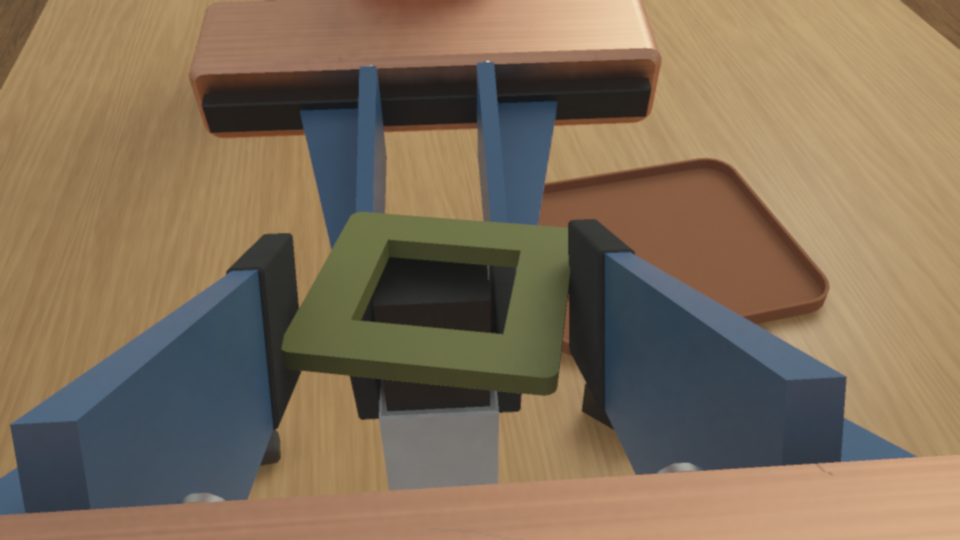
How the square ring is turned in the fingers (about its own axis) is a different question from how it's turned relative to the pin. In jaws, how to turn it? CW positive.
-13°
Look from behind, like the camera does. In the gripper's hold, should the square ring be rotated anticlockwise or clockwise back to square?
It should be rotated anticlockwise by 13 degrees.
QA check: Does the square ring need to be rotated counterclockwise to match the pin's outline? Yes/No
Yes
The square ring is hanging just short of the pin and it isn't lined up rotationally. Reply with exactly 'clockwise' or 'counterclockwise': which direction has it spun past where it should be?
clockwise
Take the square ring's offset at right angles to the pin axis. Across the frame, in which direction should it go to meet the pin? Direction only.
left
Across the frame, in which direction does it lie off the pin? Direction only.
right
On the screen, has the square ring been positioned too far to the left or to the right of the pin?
It has been positioned too far to the right.
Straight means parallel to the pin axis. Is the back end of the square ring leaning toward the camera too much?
No
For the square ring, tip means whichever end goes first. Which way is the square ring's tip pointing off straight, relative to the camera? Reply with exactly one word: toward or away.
toward
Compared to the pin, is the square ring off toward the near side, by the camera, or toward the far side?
Toward the near side, 16.6 mm.
